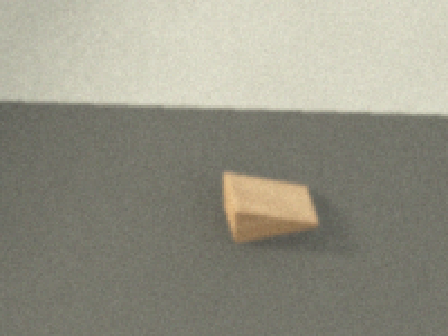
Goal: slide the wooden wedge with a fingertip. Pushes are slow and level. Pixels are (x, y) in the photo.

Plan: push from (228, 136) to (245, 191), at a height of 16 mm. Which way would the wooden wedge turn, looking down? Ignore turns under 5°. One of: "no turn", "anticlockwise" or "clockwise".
anticlockwise
